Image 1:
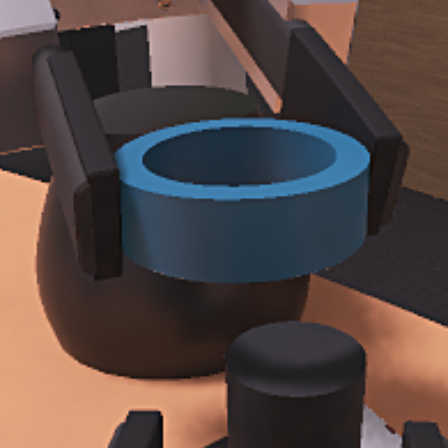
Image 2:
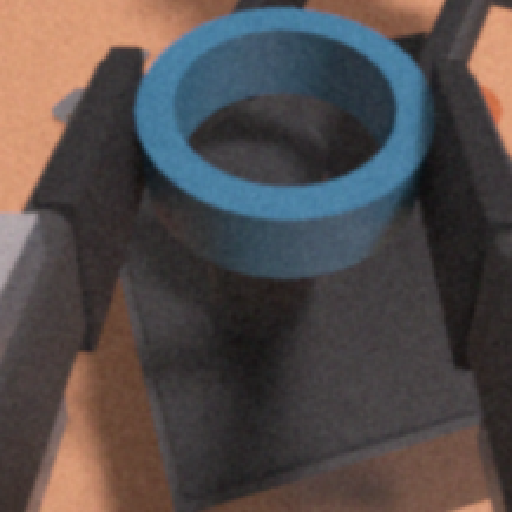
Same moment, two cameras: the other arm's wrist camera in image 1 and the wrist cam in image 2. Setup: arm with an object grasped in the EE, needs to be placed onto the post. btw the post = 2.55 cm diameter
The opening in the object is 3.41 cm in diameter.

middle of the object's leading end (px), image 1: (241, 228)
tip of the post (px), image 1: (295, 356)
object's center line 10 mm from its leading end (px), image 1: (240, 177)
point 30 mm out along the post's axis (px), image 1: (297, 199)
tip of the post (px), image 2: (264, 155)
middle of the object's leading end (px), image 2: (282, 164)
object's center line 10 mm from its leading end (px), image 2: (284, 122)
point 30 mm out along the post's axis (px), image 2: (265, 38)
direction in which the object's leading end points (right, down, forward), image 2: [-0.01, 0.65, 0.76]
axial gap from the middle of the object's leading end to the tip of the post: 18.1 mm
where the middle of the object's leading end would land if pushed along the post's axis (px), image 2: (279, 229)
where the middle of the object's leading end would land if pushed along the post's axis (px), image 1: (243, 314)
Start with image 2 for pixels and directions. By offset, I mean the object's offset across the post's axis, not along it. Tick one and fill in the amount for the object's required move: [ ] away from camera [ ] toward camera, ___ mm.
Away from camera, 18.1 mm
